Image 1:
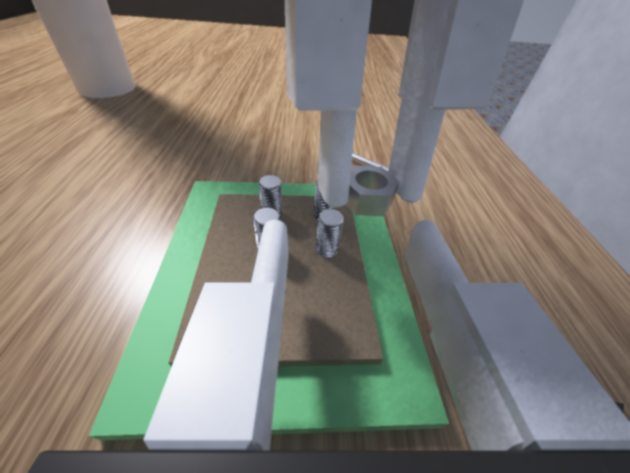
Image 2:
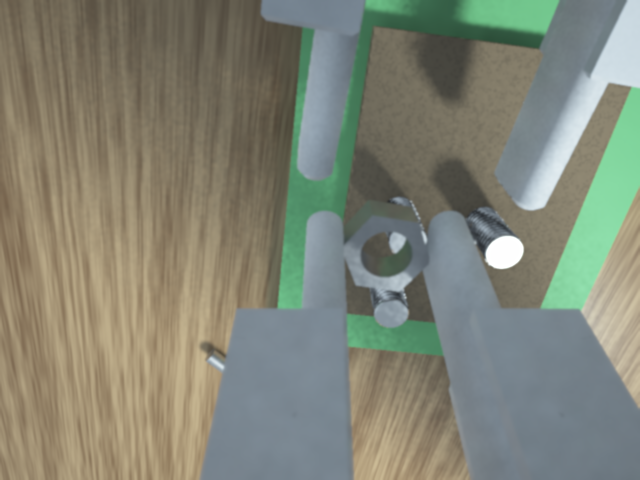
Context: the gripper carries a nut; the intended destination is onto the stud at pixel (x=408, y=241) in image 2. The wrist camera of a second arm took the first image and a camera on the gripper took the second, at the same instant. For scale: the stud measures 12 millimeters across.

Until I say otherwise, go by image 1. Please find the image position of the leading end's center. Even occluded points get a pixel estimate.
[366, 200]
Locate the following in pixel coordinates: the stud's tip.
[331, 216]
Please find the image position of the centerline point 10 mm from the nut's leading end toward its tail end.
[371, 180]
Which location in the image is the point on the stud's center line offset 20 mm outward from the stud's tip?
[336, 181]
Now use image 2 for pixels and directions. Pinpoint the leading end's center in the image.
[381, 236]
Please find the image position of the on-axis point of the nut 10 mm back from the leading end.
[386, 254]
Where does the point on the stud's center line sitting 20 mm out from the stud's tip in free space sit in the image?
[420, 276]
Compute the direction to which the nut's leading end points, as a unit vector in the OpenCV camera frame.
[0.00, -0.45, 0.89]
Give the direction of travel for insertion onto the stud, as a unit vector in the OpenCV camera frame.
[0.00, -0.45, 0.89]
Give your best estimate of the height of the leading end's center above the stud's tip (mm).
16.9 mm
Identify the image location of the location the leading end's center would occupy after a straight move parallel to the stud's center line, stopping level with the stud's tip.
[375, 211]
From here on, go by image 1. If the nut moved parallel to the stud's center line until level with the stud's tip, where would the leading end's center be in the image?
[358, 230]
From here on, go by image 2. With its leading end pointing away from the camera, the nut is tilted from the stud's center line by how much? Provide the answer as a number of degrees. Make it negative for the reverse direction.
0
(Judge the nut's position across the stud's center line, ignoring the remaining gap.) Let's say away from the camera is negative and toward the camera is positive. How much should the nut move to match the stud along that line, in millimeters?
-13.1 mm
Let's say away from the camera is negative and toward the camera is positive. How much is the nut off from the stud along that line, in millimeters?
+13.1 mm
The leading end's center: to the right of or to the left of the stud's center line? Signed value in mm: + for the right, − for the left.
-6.7
